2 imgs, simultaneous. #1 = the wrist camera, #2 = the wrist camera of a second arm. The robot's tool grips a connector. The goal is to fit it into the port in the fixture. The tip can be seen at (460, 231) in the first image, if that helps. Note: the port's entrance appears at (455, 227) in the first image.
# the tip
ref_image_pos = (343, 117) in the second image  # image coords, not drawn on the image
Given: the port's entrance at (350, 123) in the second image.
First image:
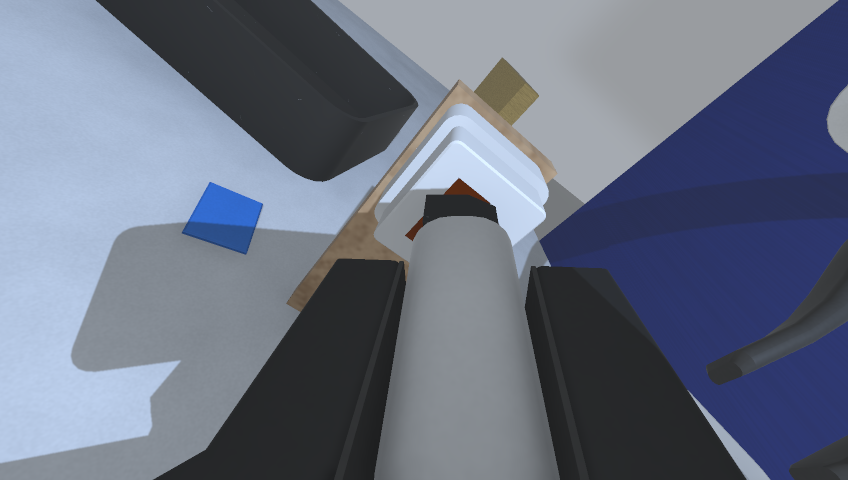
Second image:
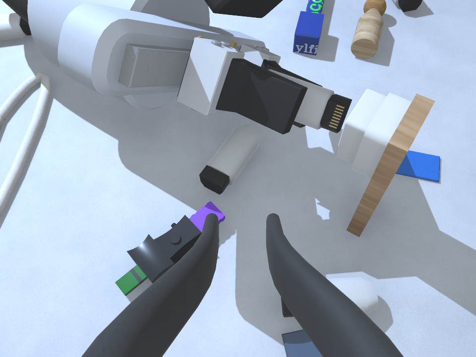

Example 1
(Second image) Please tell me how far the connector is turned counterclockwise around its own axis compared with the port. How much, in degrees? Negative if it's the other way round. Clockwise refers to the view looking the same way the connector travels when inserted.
40
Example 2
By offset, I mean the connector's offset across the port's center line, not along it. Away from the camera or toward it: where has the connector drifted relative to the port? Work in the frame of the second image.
Toward it
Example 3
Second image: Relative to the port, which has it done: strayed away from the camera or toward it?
toward
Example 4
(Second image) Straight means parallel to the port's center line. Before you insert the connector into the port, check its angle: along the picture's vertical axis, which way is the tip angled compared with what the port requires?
Up
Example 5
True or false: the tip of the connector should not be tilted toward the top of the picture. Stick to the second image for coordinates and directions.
True
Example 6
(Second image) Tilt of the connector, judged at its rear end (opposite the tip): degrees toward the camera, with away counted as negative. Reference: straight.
2°
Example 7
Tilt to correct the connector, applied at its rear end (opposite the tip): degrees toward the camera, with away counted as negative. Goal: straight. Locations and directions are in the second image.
-2°
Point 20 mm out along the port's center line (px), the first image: (449, 299)
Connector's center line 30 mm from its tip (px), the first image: (462, 391)
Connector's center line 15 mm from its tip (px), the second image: (313, 105)
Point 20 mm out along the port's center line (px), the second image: (311, 105)
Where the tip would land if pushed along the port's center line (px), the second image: (351, 120)
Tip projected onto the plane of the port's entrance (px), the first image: (461, 221)
